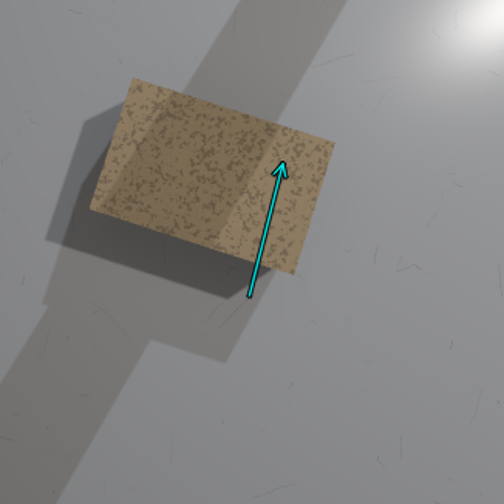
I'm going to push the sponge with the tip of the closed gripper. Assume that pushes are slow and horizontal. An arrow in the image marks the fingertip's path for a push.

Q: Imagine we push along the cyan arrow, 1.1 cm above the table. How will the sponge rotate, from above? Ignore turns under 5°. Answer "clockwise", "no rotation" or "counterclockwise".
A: counterclockwise

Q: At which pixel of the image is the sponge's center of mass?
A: (211, 176)

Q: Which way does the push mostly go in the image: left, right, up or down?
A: up

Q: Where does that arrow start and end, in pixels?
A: From (249, 296) to (282, 163)
